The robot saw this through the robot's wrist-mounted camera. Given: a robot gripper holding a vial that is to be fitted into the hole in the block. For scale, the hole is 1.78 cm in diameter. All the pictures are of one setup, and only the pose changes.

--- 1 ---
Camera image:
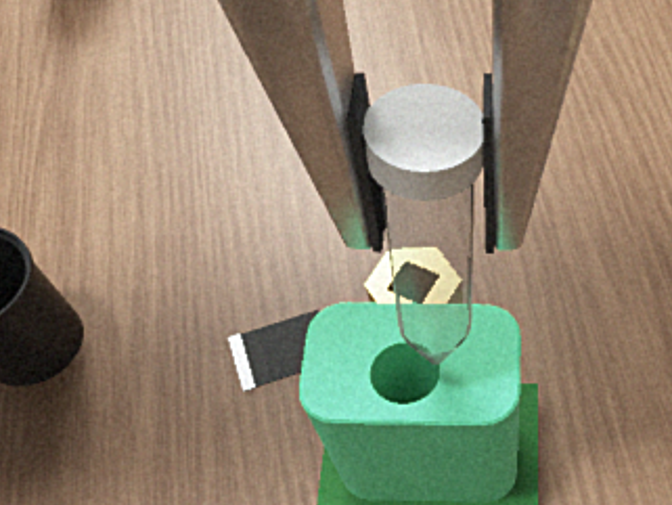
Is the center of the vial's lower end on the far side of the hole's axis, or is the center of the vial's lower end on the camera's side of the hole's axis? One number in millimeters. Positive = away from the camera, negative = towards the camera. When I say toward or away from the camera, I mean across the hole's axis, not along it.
1

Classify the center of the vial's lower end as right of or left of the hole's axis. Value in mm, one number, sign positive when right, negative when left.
9

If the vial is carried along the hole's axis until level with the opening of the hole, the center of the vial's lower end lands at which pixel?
(437, 363)

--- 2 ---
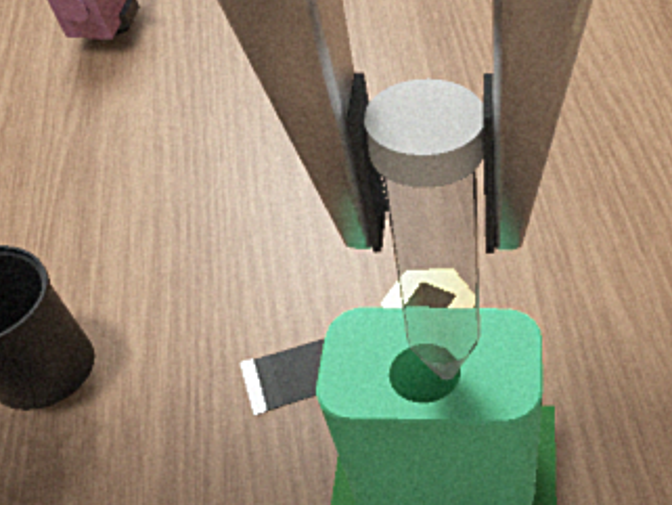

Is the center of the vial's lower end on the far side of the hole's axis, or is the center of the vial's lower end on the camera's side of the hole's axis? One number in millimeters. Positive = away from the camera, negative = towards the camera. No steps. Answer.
-1

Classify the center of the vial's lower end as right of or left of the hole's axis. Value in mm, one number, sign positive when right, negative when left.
5

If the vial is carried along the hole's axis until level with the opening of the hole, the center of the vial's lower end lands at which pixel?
(446, 373)

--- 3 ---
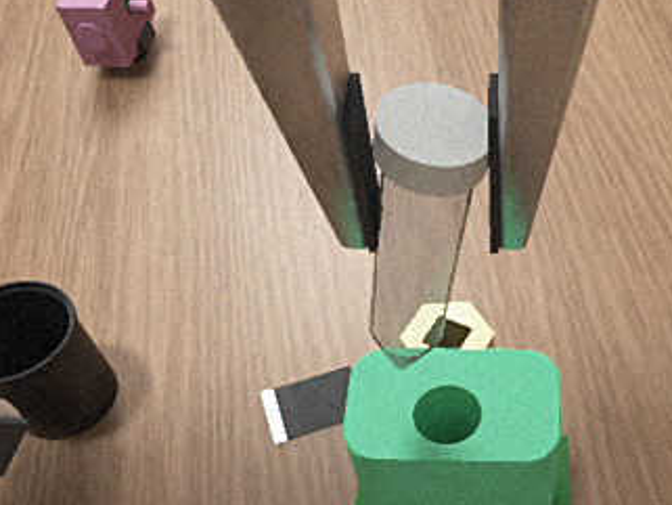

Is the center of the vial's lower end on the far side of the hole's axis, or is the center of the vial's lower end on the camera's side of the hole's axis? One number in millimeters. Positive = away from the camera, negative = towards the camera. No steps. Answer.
10

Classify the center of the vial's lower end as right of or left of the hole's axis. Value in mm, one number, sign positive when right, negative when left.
-10

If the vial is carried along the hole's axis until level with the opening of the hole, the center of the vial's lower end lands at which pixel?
(406, 388)

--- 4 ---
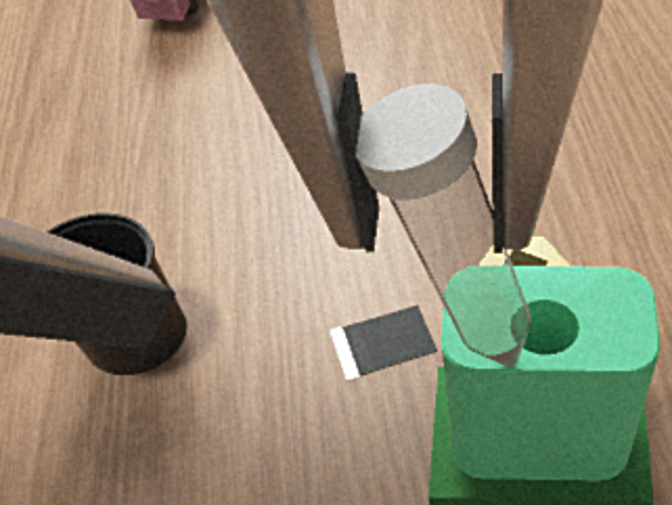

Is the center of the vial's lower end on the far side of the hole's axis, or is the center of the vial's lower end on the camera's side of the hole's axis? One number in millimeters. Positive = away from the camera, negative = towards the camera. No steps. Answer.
-12

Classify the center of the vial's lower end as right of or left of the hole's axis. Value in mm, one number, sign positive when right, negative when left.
-8

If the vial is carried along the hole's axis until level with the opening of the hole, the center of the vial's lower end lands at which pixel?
(510, 362)

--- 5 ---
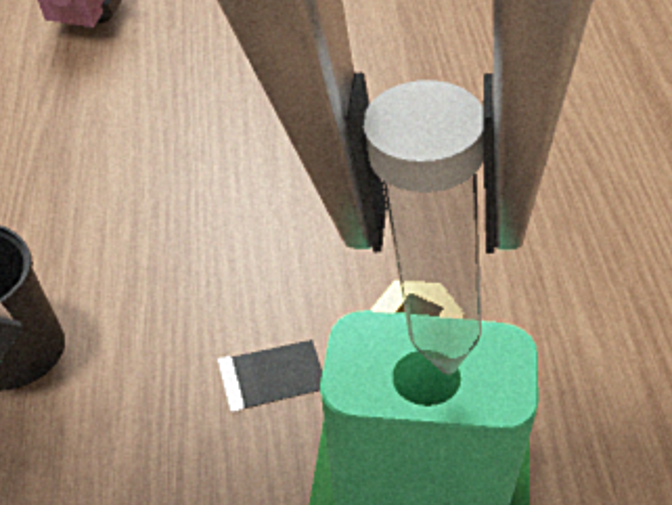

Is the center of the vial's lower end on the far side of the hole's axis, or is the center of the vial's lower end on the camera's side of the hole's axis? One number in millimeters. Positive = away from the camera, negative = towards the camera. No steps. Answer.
-2

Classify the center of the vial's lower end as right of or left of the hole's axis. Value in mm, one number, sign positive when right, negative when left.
5

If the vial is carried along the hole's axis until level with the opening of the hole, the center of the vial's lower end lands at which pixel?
(446, 385)

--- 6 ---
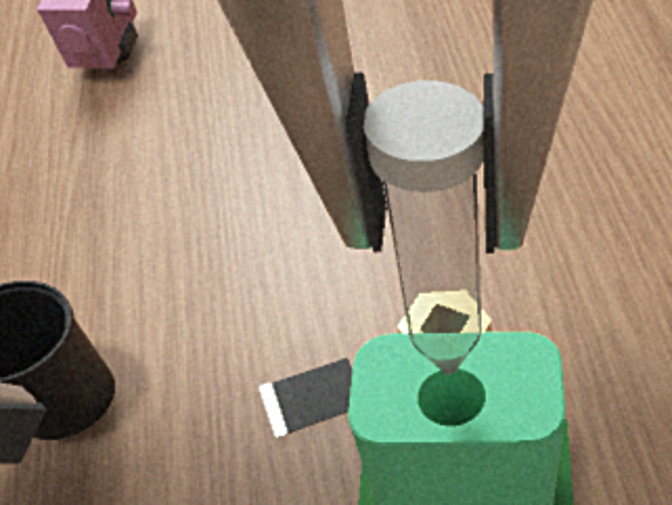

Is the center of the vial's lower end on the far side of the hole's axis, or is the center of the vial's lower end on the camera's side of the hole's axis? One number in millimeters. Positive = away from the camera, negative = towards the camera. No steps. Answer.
2

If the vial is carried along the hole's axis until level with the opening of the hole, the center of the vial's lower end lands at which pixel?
(451, 390)

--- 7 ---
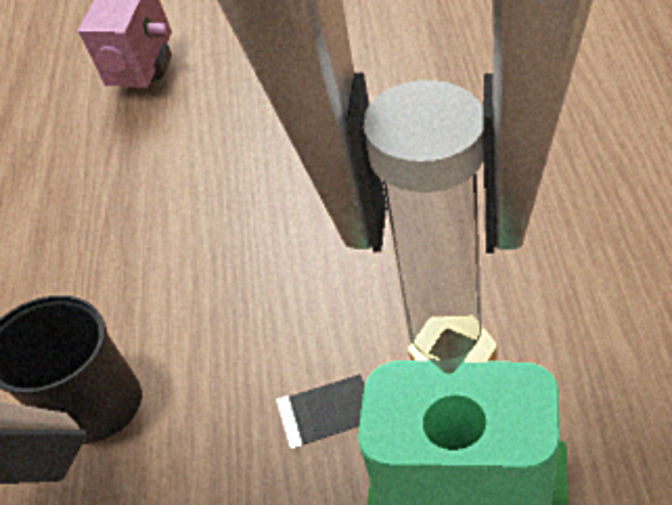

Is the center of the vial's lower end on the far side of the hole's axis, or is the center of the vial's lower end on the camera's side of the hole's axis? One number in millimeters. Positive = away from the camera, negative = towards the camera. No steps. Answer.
0

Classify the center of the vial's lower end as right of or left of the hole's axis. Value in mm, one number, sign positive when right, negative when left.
0

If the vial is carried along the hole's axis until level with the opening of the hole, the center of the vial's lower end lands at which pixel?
(454, 422)

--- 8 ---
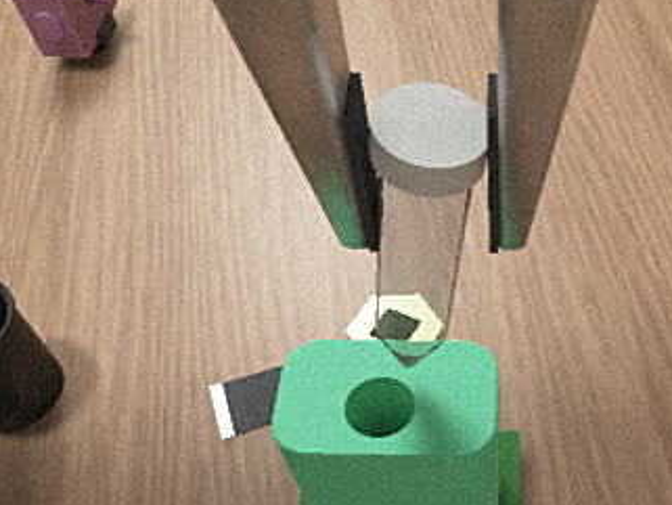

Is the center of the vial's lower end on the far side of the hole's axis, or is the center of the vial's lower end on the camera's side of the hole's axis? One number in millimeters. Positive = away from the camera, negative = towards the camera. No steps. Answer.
8

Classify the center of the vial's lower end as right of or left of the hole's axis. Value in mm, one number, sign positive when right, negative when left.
9

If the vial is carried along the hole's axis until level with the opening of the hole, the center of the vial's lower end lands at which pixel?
(410, 374)
